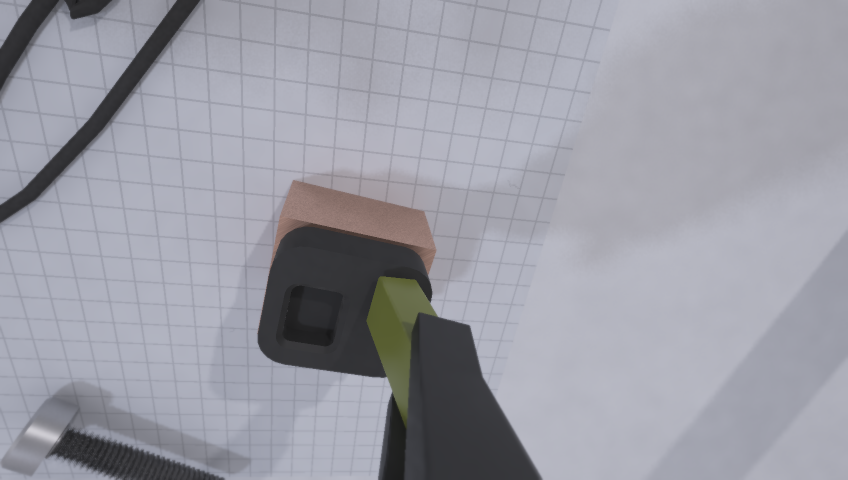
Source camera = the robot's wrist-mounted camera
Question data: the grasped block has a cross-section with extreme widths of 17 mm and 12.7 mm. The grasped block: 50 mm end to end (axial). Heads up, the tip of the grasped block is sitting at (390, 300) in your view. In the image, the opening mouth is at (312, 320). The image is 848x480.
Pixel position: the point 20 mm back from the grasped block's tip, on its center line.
(409, 338)
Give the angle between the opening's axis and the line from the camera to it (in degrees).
33 degrees
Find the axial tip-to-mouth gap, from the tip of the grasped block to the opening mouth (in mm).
1.2 mm
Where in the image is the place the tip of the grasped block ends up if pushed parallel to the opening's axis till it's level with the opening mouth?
(390, 298)
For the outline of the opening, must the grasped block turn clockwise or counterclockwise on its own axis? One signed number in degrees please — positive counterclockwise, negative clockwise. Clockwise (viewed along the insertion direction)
0
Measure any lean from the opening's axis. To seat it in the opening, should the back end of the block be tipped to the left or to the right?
left
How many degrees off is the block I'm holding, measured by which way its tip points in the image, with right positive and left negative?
-10°
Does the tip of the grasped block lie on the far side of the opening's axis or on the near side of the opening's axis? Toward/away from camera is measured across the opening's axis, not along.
near side
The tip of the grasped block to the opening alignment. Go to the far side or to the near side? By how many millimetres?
far side, 7.3 mm
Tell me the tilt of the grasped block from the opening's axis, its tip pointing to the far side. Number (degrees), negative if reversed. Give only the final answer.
-2
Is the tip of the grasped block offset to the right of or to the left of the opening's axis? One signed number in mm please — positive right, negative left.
24.4
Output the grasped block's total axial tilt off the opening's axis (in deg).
11 degrees
